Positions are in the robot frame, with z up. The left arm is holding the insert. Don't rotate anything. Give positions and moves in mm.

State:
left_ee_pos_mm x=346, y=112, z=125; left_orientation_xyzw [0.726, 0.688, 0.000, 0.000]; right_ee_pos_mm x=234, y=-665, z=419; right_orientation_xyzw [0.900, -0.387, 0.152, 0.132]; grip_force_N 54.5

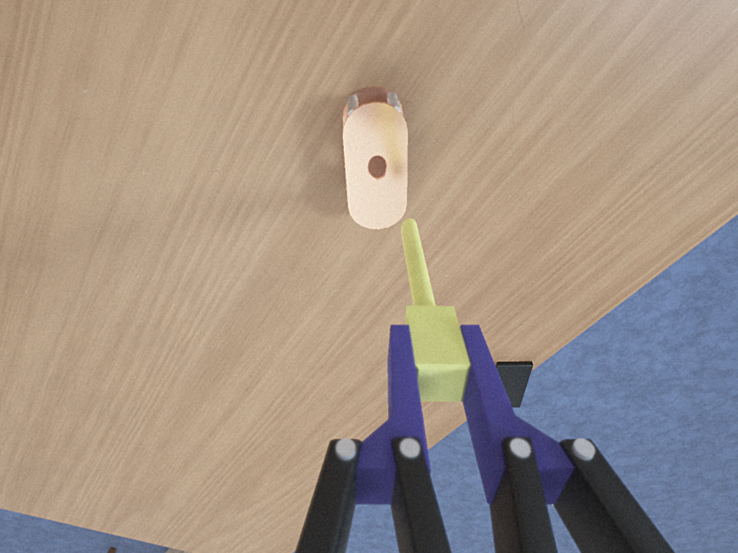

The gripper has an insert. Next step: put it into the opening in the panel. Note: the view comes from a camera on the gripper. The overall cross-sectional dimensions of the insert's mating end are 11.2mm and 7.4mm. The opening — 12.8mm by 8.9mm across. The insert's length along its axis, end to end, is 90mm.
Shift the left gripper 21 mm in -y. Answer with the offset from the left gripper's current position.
x=0, y=-21, z=0
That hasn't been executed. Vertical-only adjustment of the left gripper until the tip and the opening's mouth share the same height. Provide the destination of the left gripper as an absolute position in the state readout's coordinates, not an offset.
x=346, y=112, z=96
